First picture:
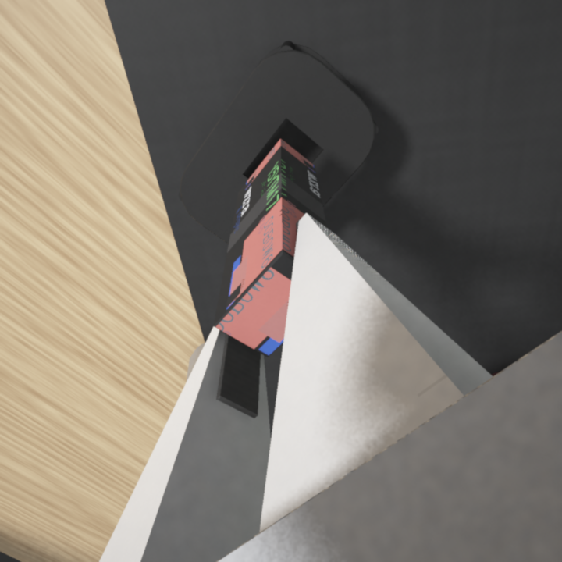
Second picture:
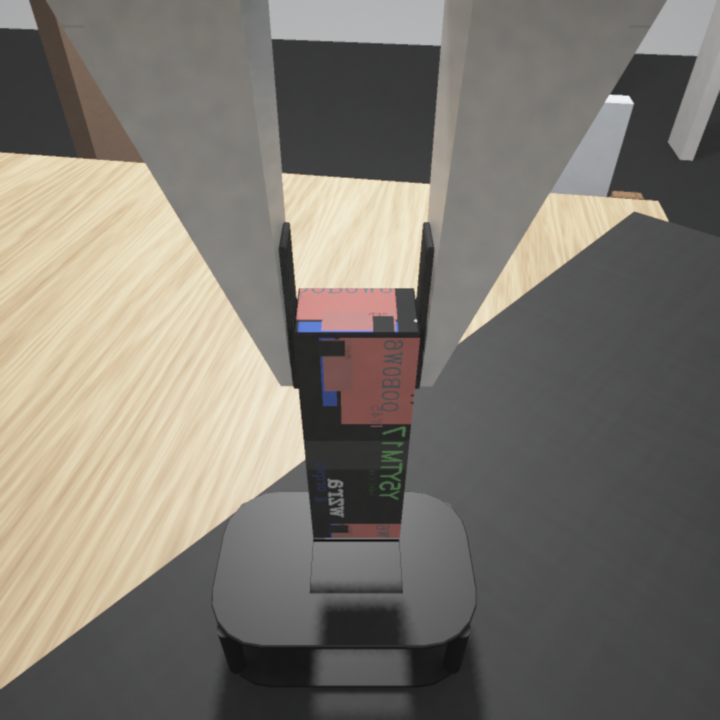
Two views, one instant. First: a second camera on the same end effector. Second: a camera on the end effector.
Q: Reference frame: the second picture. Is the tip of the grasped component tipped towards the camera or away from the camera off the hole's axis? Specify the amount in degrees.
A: Away, 3°
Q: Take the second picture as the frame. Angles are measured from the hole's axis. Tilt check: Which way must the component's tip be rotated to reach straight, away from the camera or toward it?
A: The tip must be rotated 3° toward the camera.
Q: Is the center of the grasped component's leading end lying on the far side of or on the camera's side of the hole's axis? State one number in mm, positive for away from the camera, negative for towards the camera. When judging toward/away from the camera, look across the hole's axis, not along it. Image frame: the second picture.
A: 1.6
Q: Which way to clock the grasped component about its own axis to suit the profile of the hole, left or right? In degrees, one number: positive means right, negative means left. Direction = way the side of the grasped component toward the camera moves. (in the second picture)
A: 0
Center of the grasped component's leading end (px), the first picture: x=275, y=179
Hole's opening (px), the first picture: x=282, y=162
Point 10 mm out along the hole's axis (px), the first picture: x=281, y=171
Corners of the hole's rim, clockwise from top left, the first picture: x=286, y=117, x=323, y=149, x=279, y=202, x=242, y=174
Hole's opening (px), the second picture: x=356, y=565
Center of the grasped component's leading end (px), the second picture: x=356, y=515
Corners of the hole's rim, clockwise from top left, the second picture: x=313, y=538, x=399, y=538, x=403, y=593, x=309, y=593
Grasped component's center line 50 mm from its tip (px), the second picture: x=356, y=378
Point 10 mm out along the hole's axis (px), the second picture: x=356, y=545
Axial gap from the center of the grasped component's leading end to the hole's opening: 21.2 mm
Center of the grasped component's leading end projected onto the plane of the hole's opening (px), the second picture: x=356, y=559
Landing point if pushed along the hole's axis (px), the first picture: x=278, y=159
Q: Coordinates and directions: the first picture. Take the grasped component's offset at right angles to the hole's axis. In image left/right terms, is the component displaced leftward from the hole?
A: Yes
